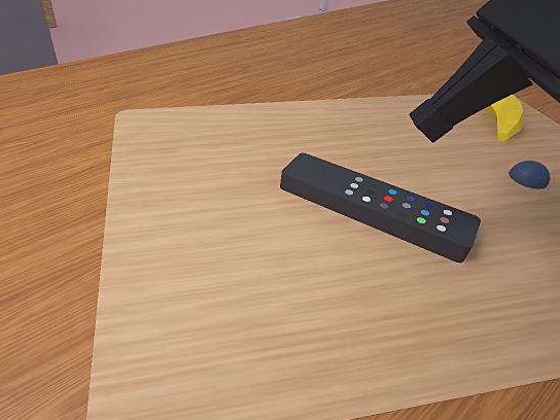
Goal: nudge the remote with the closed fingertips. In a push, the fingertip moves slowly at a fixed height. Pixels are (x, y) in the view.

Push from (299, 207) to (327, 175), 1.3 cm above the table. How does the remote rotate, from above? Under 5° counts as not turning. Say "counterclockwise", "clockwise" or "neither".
clockwise
